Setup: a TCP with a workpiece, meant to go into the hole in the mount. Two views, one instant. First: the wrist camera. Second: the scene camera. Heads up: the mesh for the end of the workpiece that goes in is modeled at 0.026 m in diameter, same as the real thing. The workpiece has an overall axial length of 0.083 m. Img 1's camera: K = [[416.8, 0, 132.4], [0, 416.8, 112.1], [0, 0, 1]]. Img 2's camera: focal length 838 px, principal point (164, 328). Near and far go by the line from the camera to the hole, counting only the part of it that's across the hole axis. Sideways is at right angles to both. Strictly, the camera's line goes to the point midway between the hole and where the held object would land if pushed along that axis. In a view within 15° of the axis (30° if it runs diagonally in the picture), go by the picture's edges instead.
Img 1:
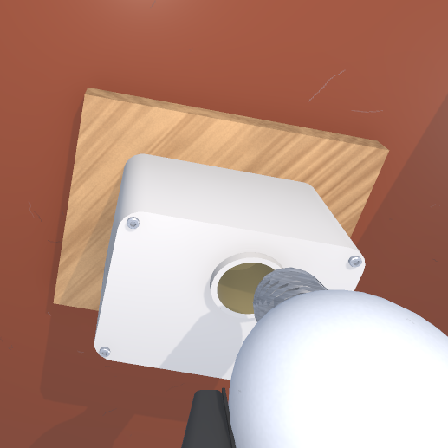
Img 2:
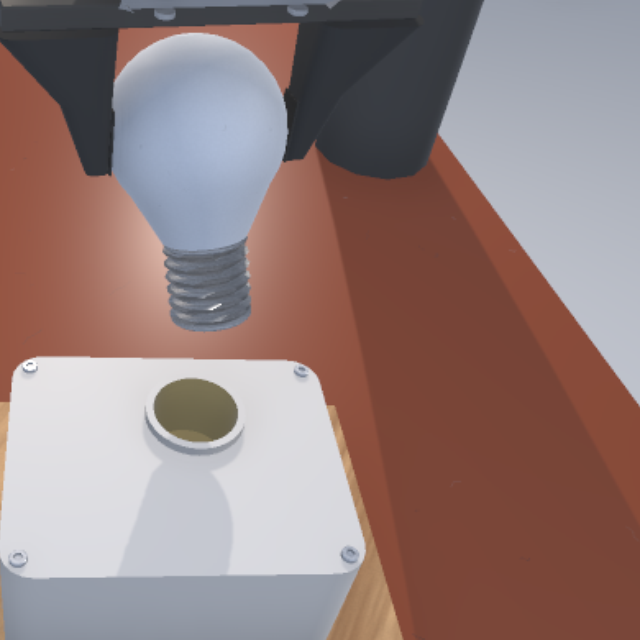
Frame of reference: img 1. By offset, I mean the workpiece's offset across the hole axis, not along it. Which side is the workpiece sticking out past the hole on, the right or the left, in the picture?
right
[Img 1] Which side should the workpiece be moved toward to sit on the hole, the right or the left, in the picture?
left
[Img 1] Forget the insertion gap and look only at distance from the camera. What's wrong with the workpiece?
Too close to the camera.
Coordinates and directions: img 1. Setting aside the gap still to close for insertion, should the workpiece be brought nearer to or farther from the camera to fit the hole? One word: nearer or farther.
farther
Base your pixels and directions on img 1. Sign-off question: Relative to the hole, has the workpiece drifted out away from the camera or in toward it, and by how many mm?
In toward the camera, 12.8 mm
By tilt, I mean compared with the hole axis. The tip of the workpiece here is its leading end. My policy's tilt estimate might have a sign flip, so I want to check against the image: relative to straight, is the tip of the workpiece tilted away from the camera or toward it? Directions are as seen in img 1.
The tip is tilted away from the camera.
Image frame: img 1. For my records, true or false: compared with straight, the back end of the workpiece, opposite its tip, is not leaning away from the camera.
True
